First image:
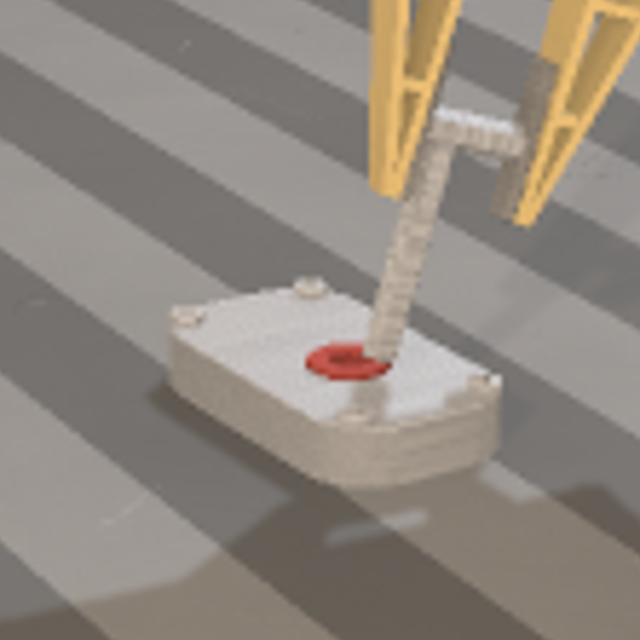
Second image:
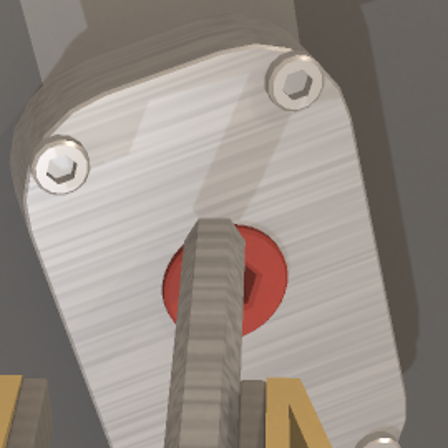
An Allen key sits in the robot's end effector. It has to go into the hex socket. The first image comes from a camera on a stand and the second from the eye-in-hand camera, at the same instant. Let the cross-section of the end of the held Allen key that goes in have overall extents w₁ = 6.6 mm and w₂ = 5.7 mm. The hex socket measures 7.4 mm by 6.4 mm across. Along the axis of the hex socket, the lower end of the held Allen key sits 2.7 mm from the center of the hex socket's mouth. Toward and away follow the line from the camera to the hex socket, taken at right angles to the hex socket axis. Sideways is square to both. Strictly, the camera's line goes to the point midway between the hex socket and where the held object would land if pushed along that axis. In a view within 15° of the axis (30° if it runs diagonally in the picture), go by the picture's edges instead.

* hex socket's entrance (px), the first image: (349, 357)
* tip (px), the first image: (377, 358)
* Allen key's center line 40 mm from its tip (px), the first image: (442, 129)
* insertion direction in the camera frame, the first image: [-0.03, 0.92, 0.39]
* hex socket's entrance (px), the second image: (227, 287)
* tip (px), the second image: (214, 238)
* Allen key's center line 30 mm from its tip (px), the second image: (202, 418)
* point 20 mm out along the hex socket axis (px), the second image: (281, 382)
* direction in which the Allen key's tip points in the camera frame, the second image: [0.06, -0.63, 0.78]
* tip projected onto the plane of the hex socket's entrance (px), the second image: (208, 227)
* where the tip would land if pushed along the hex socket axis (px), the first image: (377, 373)
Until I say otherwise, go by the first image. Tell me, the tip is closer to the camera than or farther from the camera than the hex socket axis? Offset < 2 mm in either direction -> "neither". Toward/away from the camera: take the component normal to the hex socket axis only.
closer
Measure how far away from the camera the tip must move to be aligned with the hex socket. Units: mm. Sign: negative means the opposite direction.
6.6
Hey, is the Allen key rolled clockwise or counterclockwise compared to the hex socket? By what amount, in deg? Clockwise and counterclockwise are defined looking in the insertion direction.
clockwise, 13°
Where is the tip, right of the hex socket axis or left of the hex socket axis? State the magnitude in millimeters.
right, 4.9 mm
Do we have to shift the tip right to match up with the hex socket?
no
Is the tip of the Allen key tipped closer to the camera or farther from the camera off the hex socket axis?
closer
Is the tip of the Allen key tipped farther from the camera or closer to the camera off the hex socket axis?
closer
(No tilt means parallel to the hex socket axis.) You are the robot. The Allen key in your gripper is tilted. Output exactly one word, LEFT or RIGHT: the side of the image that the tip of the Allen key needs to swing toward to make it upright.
RIGHT
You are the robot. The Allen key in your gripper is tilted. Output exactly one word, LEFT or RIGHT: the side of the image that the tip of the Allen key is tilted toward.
LEFT
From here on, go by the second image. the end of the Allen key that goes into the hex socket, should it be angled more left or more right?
left
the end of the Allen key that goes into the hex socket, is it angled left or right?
right
